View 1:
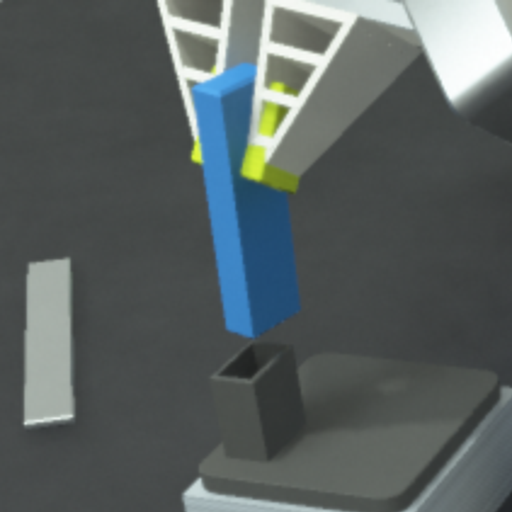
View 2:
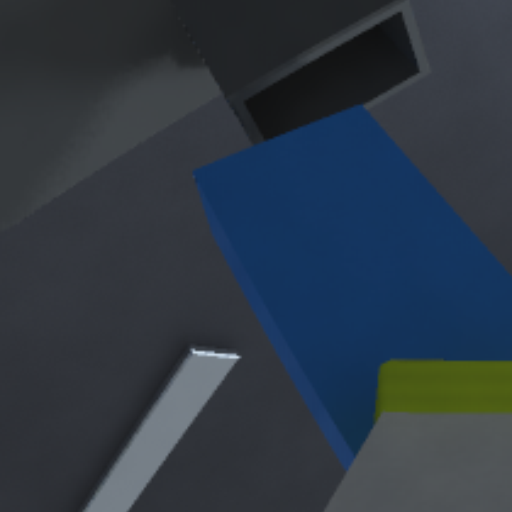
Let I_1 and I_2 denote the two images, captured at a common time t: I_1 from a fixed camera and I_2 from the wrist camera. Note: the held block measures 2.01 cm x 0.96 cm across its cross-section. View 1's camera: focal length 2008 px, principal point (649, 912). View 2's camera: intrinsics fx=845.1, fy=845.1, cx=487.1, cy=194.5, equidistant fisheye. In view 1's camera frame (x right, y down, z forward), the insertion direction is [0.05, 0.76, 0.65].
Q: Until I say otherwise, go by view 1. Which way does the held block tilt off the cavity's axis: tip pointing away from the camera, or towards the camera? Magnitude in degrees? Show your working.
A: If it were straight, the held block would be seen about 67° from end-on
It's seen about 64° from end-on
Its tail end leans 67 - 64 = 3° towards the camera, so its tip points away from the camera
So: Away, 3°
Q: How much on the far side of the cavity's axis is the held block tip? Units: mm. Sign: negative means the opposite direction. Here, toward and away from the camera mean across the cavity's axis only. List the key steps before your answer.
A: View 1: tip at (264, 322), cavity at (251, 360)
View 2: tip at (282, 164), cavity at (335, 85)
Let g be the gap along the axis, d the offset away from view 1's camera, and s the offset to the right in view 1
s ≈ 5.3 mm
In view 1 it looks 9.5 mm out along the axis: 0.91 g + 0.41 d = 9.5
In view 2 it looks -10.2 mm across the axis (right is positive): -0.93 d - 0.37 s = -10.2
Solving: g = 6.4 mm, d = 8.9 mm
So: 8.9
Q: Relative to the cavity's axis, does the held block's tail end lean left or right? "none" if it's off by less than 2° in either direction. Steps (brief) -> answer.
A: Tip at (264, 322)
50 mm back along its center line: (240, 143)
If it were straight, that would be at (231, 140)
The difference has a component of 8.5 px right
At about 3.88 px/mm, that's 8.5 / 3.88 = 2.2 mm
Its tail end leans asin(2.2 / 50) = 3° that way, so its tip points left
So: Right
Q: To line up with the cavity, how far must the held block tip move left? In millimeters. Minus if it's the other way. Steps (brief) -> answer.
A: Tip at (264, 322), cavity at (251, 360)
Gap along the axis ≈ 6.5 mm
Pushed straight in, it lands at (268, 344)
Its miss has a component of 19.4 px right
Scale that way ≈ 3.64 px/mm
Offset = 19.4 / 3.64 = 5.3 mm
So: 5.3
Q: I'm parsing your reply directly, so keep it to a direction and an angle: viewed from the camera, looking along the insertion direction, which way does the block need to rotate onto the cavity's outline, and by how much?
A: counterclockwise 13°
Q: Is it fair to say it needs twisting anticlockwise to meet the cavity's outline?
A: Yes
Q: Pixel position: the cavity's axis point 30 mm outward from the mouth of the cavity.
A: (231, 255)
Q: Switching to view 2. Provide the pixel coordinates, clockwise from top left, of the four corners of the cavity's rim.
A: (243, 101), (401, 10), (420, 71), (274, 158)
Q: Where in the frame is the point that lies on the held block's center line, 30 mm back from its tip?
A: (412, 351)
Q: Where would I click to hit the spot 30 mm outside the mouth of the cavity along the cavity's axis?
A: (468, 256)
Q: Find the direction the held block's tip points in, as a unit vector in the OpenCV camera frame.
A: [-0.54, -0.58, 0.61]
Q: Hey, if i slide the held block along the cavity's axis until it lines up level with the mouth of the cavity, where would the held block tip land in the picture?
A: (261, 130)
